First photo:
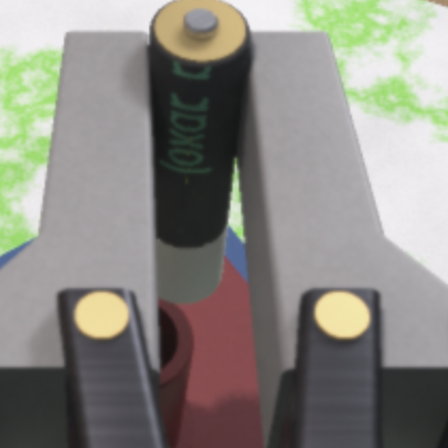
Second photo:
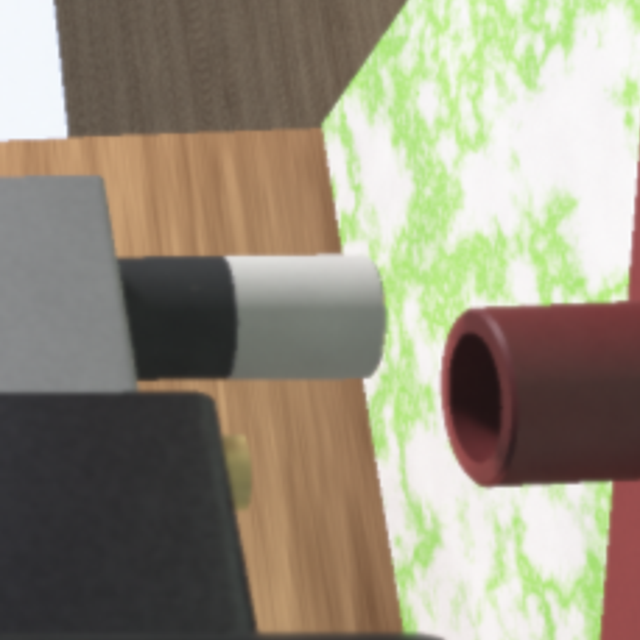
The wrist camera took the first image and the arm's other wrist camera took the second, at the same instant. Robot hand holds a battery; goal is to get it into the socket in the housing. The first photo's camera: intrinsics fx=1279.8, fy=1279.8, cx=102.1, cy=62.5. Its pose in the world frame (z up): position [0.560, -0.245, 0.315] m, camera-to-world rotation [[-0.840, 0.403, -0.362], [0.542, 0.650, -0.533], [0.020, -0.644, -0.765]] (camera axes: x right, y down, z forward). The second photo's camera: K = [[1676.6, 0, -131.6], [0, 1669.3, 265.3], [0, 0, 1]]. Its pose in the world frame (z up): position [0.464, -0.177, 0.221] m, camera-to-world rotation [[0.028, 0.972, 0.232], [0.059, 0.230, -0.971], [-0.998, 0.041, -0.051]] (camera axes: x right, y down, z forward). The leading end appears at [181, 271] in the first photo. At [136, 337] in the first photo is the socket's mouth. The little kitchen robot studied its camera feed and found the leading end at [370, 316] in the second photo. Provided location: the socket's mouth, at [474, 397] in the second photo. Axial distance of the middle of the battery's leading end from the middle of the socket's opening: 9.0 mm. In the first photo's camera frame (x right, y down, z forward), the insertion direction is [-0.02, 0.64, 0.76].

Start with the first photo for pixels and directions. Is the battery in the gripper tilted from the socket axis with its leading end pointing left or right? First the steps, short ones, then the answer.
Leading end at [181, 271]
30 mm back along its center line: [193, 116]
If it were straight, that would be at [199, 130]
The difference has a component of 7.6 px left
At about 9.01 px/mm, that's 7.6 / 9.01 = 0.8 mm
Its rear end leans asin(0.8 / 30) = 2° that way, so its leading end points right
=> Right
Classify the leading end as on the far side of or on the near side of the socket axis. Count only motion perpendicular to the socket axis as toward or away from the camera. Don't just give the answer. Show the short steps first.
The first photo: leading end at [181, 271], socket at [136, 337]
The second photo: leading end at [370, 316], socket at [474, 397]
Let g be the gap along the axis, d the offset away from the first photo's camera, and s the offset to the right in the first photo
s ≈ 4.9 mm
In the first photo it looks 8.8 mm out along the axis: 0.47 g + 0.88 d - 0.03 s = 8.8
In the second photo it looks 7.7 mm out along the axis: 0.92 g + 0.2 d - 0.33 s = 7.7
Solving: g = 9.0 mm, d = 5.4 mm
=> Far side
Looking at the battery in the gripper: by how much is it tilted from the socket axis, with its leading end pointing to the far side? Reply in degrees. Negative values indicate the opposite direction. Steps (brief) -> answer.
If it were straight, the battery would be seen about 31° from end-on
It's seen about 35° from end-on
Its rear end leans 35 - 31 = 4° to the far side, so its leading end points to the near side
=> -4
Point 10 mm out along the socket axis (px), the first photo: [139, 299]
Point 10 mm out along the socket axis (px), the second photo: [358, 402]
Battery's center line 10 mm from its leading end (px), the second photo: [251, 317]
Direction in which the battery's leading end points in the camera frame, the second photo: [1.00, -0.01, -0.01]
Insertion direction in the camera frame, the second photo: [1.00, -0.04, 0.05]
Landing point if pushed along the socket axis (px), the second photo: [474, 312]
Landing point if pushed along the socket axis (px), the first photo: [176, 305]
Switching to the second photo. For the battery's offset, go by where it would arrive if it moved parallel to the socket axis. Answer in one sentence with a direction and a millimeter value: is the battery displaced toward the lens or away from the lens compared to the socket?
It is displaced 1.2 mm toward the lens.
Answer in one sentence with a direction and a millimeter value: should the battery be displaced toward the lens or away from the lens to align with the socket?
It should be displaced 1.2 mm away from the lens.
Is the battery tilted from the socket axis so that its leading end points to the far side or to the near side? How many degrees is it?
3° to the near side
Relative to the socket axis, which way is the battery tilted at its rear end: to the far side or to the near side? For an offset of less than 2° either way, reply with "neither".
Far side
